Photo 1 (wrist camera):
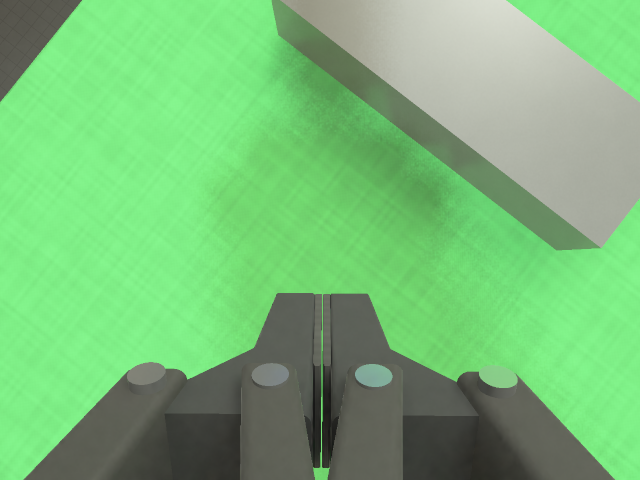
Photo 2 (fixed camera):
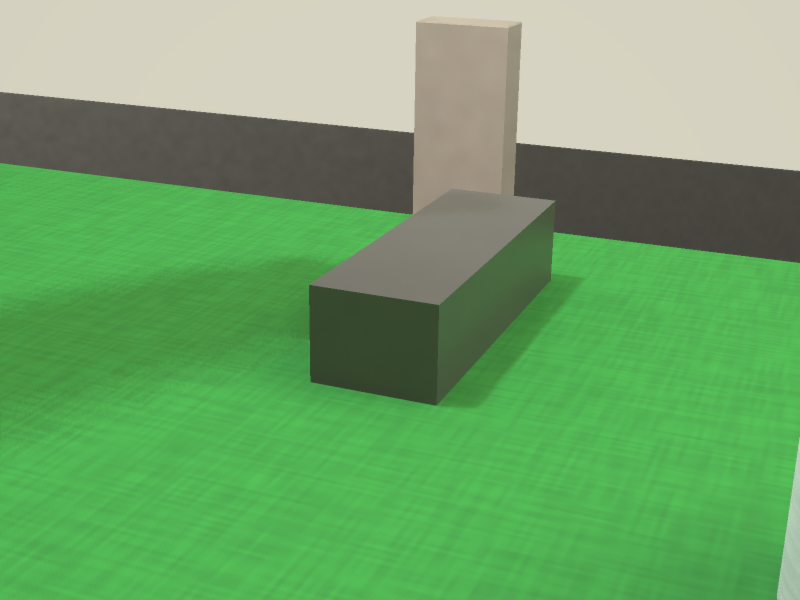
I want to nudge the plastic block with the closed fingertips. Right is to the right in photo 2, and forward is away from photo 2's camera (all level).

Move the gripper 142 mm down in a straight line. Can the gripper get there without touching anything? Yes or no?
Yes
